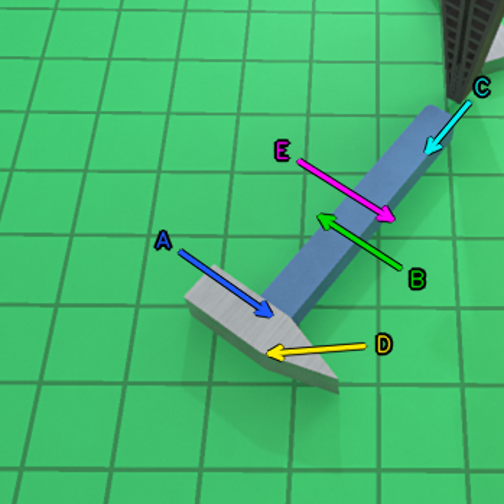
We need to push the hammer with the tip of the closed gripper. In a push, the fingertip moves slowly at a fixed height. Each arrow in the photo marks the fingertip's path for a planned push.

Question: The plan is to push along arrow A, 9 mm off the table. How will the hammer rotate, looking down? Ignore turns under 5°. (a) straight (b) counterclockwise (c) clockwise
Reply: a
